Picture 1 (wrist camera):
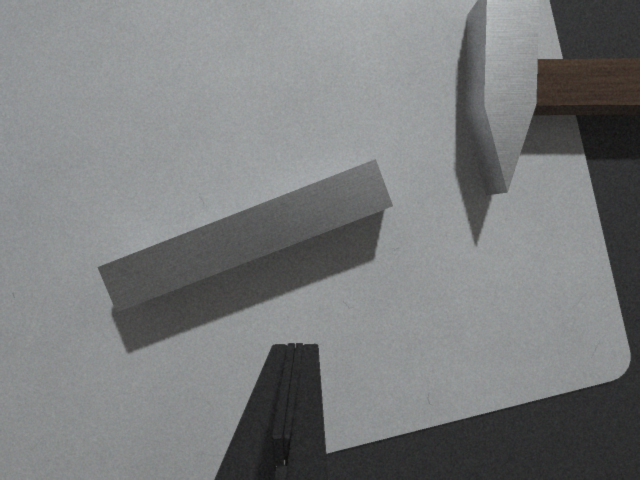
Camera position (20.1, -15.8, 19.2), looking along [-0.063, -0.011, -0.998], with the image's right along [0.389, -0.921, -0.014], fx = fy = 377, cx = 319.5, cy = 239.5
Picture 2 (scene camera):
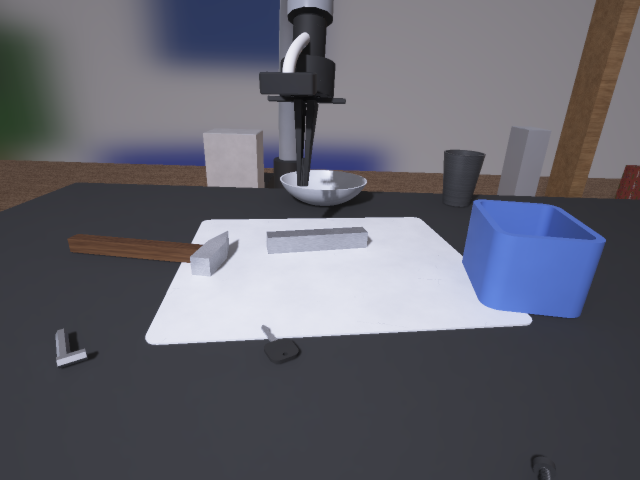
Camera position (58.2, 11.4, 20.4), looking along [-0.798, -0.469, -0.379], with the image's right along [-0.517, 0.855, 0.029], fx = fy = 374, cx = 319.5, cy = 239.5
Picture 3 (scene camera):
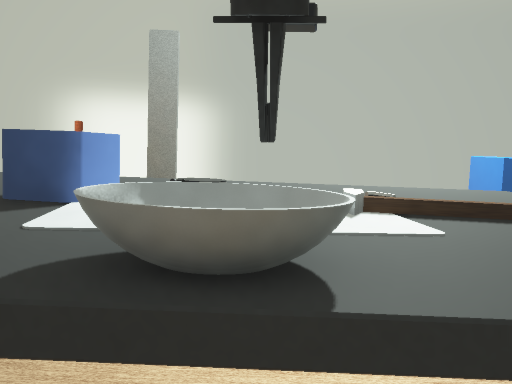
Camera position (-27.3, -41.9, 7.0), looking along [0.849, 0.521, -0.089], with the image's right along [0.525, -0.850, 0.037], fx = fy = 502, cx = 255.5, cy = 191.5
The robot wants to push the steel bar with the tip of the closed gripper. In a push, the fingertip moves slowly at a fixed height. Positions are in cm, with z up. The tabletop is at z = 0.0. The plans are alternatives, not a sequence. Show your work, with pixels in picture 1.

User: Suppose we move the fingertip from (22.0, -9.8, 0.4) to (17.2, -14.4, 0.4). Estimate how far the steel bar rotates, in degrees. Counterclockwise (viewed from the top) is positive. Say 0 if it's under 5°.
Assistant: Center of mass: (248, 235)
Path: (227, 131) to (276, 257)
Looking along the push, its line passes 0.7 cm left of the center of mass.
Pushing on the left turns it clockwise.
Answer: -21

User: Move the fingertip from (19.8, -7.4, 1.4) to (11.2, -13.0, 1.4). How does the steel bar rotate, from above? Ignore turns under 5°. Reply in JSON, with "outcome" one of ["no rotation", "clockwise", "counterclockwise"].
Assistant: Center of mass: (248, 235)
Path: (156, 152) to (199, 361)
Looking along the push, its line passes 3.5 cm right of the center of mass.
Pushing on the right turns it counterclockwise.
Answer: {"outcome": "counterclockwise"}

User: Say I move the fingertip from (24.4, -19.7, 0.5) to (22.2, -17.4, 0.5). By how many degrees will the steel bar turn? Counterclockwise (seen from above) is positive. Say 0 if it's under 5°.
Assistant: Center of mass: (248, 235)
Path: (432, 165) to (370, 189)
The line of the push goes through the center of mass.
That leaves almost no lever to turn it.
Answer: 0
